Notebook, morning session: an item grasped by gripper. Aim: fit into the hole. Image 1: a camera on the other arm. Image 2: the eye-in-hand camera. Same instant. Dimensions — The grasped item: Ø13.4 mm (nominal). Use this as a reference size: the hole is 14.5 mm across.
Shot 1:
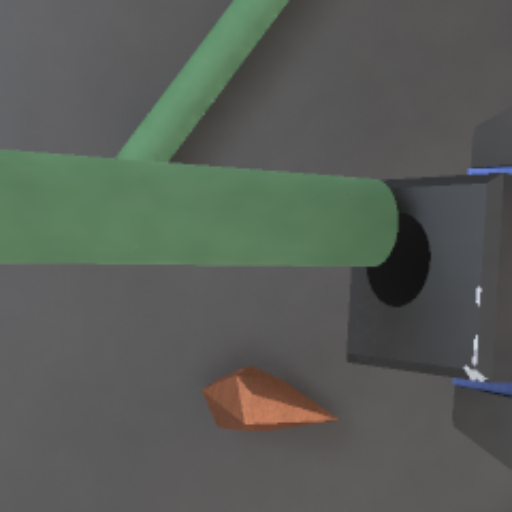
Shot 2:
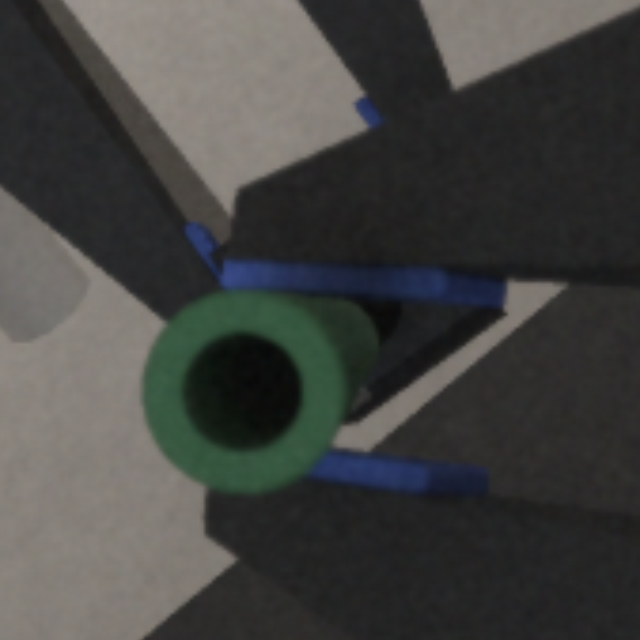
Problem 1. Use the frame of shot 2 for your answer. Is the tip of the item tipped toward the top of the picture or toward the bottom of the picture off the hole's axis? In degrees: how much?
up, 3 degrees

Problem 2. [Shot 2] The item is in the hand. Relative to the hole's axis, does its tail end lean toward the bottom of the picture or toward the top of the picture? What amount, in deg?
down, 3 degrees

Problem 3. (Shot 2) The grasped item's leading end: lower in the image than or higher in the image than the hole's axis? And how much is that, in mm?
lower, 5.7 mm

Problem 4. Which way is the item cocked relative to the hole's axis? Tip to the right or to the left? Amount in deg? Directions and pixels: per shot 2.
left, 6 degrees

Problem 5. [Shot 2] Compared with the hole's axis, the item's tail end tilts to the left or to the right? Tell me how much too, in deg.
right, 6 degrees
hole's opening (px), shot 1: (397, 259)
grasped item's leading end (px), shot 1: (371, 223)
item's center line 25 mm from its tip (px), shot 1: (222, 216)
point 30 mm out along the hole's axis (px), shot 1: (229, 245)
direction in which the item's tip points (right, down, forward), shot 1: [0.78, -0.01, 0.62]
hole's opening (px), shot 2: (351, 306)
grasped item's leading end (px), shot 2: (331, 345)
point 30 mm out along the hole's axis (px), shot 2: (320, 294)
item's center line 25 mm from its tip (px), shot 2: (323, 349)
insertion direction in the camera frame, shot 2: [0.24, 0.02, 0.97]
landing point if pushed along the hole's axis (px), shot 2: (334, 345)
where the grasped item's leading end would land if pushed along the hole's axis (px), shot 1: (385, 224)

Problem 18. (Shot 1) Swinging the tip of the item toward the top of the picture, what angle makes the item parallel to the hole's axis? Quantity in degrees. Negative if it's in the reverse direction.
-3

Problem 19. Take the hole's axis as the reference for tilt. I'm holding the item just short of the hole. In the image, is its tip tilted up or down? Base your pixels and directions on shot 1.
Up
